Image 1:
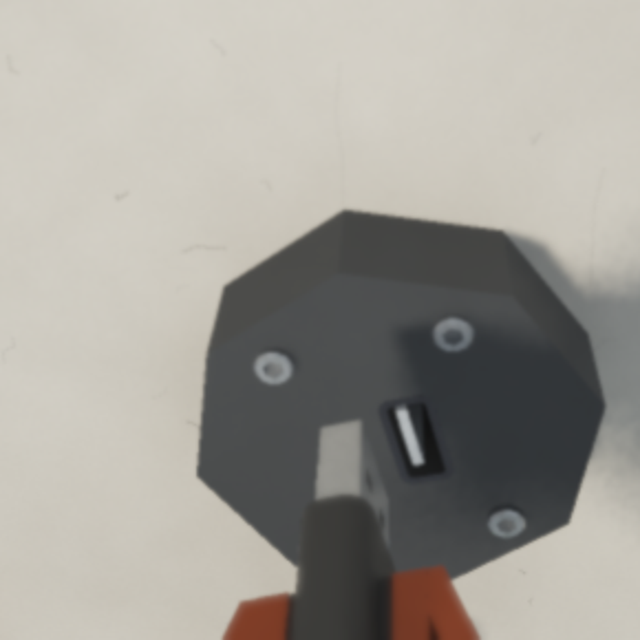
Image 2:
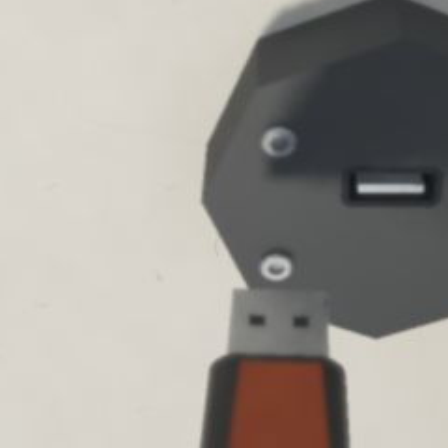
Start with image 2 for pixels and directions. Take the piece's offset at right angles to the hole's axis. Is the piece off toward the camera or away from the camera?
away from the camera
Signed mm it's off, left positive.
17.0 mm
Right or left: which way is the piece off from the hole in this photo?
It's off to the left.
